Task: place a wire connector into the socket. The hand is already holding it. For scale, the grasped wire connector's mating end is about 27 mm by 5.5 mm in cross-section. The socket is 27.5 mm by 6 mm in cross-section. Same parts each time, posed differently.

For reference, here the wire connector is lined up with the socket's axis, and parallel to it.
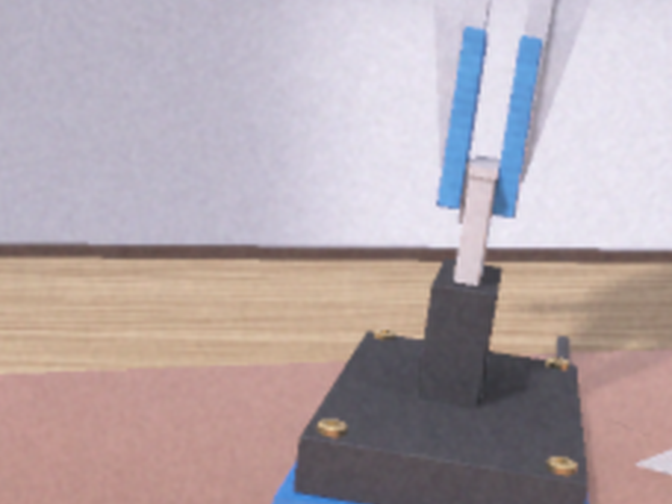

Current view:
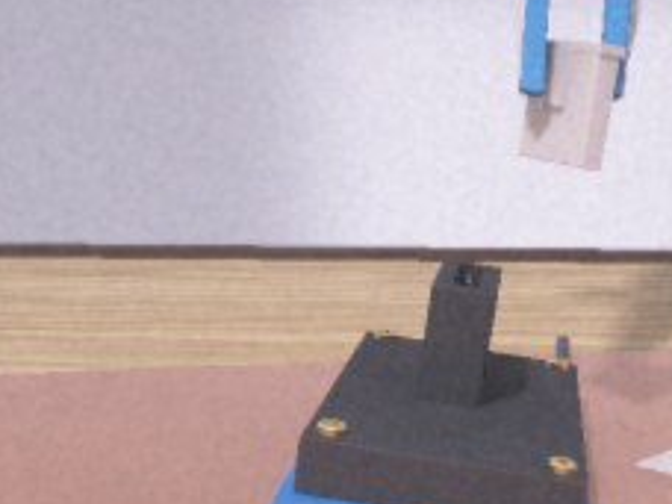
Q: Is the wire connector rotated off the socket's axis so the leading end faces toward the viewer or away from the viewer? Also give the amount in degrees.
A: Toward, 3 deg

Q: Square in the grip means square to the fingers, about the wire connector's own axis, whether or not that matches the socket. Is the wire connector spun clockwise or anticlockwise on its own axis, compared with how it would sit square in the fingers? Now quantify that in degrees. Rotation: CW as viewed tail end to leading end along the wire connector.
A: Anticlockwise, 31 deg

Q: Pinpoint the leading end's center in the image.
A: (557, 162)
